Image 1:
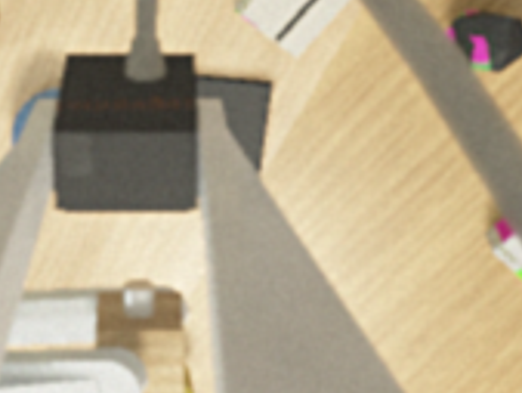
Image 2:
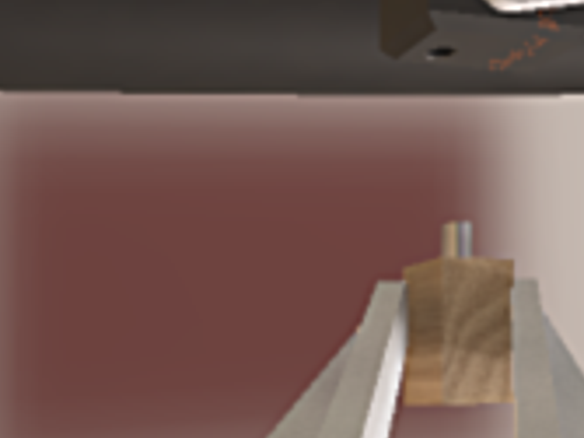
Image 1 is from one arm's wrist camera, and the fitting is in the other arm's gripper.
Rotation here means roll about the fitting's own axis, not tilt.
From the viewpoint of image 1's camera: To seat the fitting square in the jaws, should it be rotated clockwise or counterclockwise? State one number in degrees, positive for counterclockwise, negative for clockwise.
-23.7
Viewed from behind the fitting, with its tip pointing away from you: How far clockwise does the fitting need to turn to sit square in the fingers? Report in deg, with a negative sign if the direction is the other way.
-23.7
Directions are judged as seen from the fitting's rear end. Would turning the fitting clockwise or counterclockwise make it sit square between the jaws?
counterclockwise
